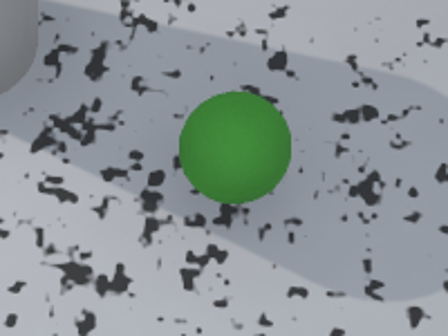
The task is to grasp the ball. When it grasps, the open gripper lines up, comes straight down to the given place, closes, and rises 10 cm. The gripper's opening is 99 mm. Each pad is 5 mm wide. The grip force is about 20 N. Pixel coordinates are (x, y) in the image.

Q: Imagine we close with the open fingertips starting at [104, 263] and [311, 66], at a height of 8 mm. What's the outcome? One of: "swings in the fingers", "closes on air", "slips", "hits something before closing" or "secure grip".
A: secure grip
